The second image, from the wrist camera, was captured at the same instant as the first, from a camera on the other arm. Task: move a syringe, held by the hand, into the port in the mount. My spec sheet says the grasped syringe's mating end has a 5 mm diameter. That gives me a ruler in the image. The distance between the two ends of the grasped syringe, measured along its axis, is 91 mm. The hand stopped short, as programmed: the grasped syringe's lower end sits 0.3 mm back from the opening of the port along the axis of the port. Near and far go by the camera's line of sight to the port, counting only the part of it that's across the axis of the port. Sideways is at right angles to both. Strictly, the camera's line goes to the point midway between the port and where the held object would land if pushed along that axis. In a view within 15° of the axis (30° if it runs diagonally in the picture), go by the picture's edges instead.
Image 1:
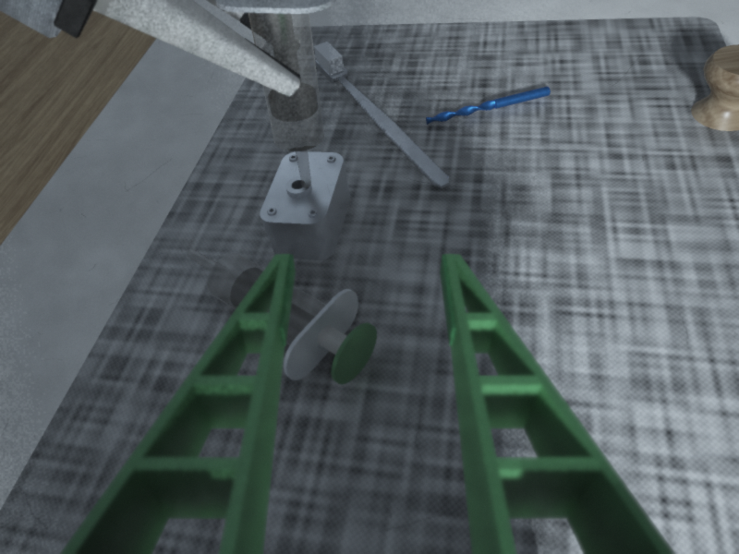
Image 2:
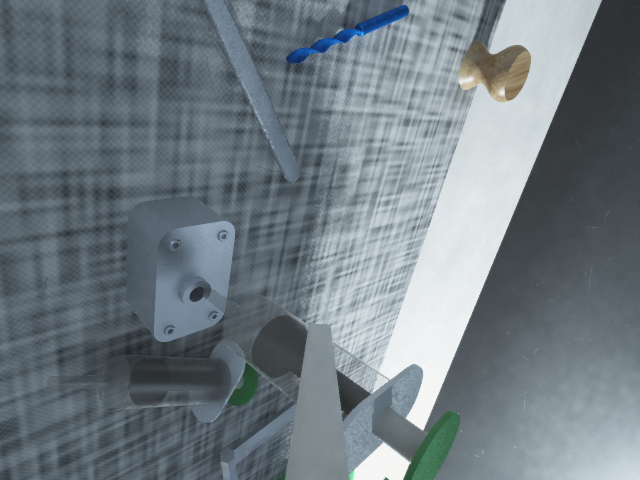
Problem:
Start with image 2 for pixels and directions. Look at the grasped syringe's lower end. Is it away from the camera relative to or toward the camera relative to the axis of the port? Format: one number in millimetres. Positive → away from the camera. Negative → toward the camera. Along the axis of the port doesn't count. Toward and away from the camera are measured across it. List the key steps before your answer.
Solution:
Image 2: tip at [207, 292], port at [197, 294]
Image 1: tip at [306, 184], port at [298, 184]
Let g be the gap along the axis, d the offset away from image 2's camera, and s the offset downward in image 2
s ≈ -2.9 mm
In image 2 it looks 2.0 mm out along the axis: 0.72 g + 0.7 d + 0.01 s = 2.0
In image 1 it looks -0.9 mm out along the axis: 0.77 g - 0.62 d - 0.15 s = -0.9
Solving: g = 0.3 mm, d = 2.6 mm
=> 2.6
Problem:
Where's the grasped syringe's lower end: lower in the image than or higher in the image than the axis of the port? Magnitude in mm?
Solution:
Higher, 2.9 mm
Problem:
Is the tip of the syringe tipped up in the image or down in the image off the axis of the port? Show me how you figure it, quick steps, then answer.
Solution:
Tip at [207, 292]
50 mm back along its center line: [308, 366]
If it were straight, that would be at [299, 381]
The difference has a component of 16.4 px up in the image
At about 3.6 px/mm, that's 16.4 / 3.6 = 4.6 mm
Its rear end leans asin(4.6 / 50) = 5° that way, so its tip points down in the image
=> Down
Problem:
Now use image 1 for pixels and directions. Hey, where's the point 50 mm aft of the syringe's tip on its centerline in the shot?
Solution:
[288, 71]
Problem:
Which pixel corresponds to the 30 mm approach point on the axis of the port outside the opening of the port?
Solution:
[281, 125]
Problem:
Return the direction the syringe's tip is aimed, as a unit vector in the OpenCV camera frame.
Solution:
[0.05, 0.68, 0.73]
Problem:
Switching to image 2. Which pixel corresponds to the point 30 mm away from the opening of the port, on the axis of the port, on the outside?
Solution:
[247, 344]
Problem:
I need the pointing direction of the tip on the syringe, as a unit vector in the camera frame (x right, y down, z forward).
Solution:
[-0.73, -0.36, 0.58]
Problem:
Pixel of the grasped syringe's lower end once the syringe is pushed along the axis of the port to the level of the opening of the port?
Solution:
[207, 292]
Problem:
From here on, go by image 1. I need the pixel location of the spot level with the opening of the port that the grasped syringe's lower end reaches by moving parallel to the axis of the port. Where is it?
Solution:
[306, 185]
